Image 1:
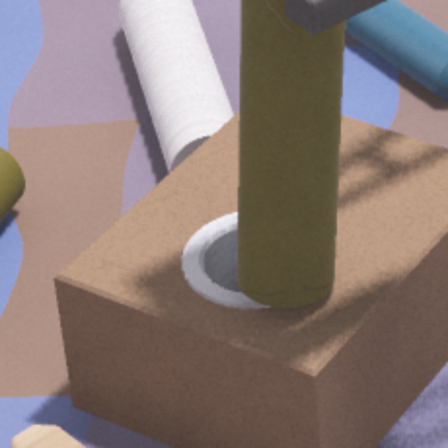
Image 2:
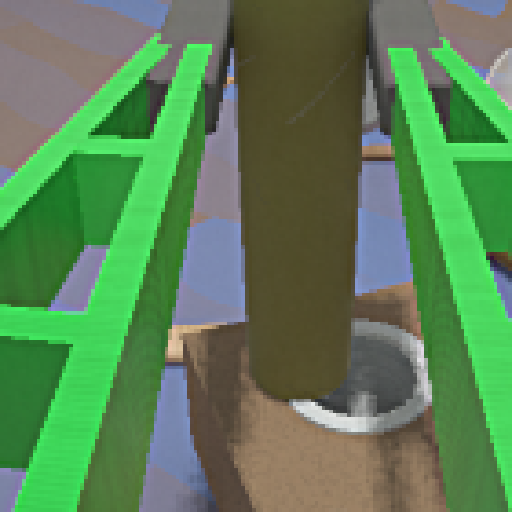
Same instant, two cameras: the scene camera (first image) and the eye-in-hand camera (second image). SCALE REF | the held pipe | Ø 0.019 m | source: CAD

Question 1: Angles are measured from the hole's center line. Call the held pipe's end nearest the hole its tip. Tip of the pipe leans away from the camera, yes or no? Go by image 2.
Yes
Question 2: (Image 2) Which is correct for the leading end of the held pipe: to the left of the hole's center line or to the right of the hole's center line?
left
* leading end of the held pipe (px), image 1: (285, 278)
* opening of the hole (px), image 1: (258, 255)
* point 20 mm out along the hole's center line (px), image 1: (251, 175)
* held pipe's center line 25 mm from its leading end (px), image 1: (288, 172)
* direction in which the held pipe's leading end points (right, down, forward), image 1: [-0.09, 0.84, 0.53]
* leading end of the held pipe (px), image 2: (299, 362)
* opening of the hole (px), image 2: (358, 372)
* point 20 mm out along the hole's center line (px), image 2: (364, 293)
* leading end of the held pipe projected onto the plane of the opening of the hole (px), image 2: (299, 368)
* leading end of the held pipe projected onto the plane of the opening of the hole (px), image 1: (286, 284)
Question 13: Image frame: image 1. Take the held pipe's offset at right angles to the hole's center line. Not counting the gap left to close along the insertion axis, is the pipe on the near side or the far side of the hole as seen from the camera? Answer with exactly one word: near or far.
near
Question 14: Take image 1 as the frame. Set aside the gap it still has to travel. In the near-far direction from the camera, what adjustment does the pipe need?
Move it farther from the camera.
